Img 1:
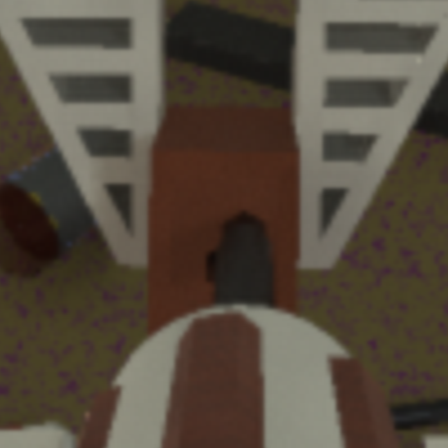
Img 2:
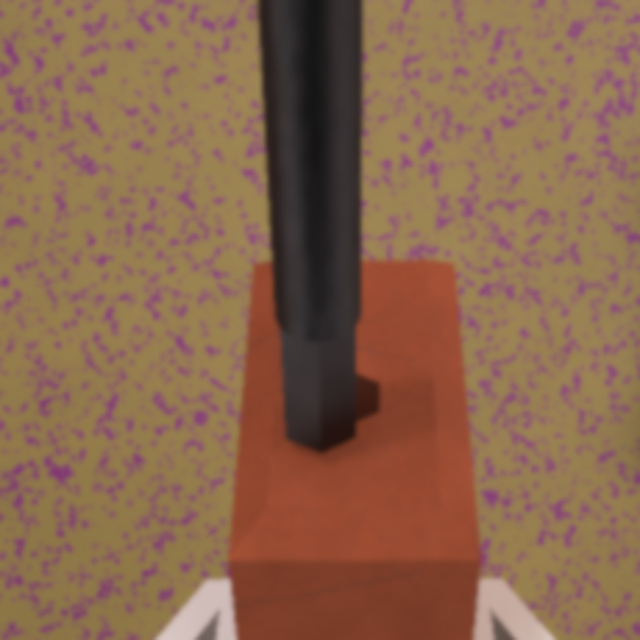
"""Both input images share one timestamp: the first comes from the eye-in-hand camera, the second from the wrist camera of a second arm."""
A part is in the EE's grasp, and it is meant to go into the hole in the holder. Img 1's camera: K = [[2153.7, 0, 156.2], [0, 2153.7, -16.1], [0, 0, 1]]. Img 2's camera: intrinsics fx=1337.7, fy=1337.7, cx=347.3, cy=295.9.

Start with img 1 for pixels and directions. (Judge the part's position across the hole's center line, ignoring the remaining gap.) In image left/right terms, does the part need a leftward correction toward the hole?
Yes
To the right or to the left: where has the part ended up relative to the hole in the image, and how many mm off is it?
To the right, 2 mm
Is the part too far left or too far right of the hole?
right
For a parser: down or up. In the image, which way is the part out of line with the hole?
up
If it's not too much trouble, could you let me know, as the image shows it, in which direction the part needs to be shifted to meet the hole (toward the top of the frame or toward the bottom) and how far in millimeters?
Toward the bottom of the frame, 3 mm
